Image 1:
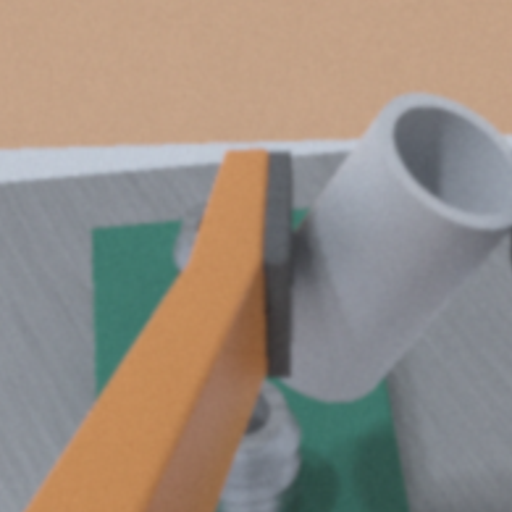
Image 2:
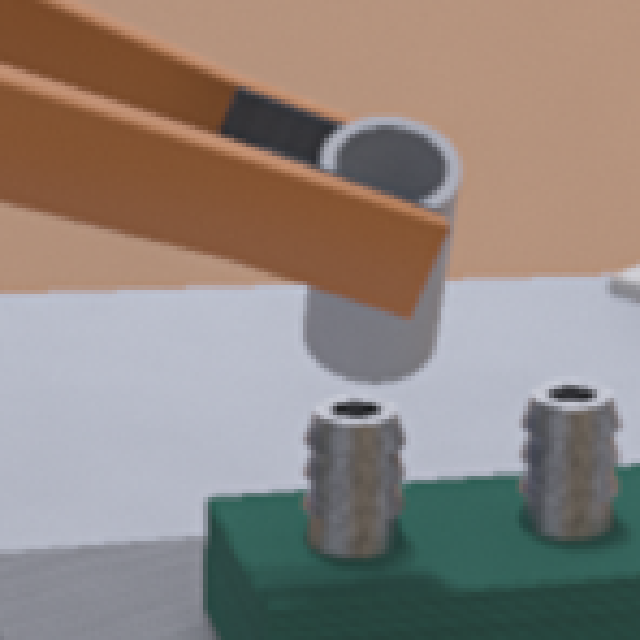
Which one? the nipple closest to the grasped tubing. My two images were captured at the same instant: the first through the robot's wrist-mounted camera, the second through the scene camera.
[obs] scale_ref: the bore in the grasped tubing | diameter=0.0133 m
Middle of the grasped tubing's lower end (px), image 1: (313, 337)
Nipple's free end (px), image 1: (242, 412)
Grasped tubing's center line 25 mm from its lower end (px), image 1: (431, 189)
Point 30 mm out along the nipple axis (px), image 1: (228, 232)
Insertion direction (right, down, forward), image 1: [0.02, 0.68, 0.74]
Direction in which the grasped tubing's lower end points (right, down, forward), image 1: [-0.44, 0.61, 0.65]
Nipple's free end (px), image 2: (355, 409)
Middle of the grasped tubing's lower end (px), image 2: (369, 335)
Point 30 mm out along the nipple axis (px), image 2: (360, 181)
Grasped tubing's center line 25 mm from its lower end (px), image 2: (388, 192)
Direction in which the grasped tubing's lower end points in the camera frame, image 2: [-0.18, 0.69, 0.70]
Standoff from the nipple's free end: 12.7 mm
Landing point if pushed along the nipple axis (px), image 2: (367, 432)
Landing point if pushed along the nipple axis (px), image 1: (315, 407)
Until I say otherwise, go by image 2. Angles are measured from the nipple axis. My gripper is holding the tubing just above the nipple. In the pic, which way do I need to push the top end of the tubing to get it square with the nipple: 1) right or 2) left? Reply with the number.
2
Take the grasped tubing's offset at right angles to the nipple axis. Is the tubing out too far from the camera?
No
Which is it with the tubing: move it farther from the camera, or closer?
Move it farther from the camera, 8.0 mm.
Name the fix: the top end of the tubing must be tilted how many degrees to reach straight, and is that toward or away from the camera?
27.1 degrees away from the camera
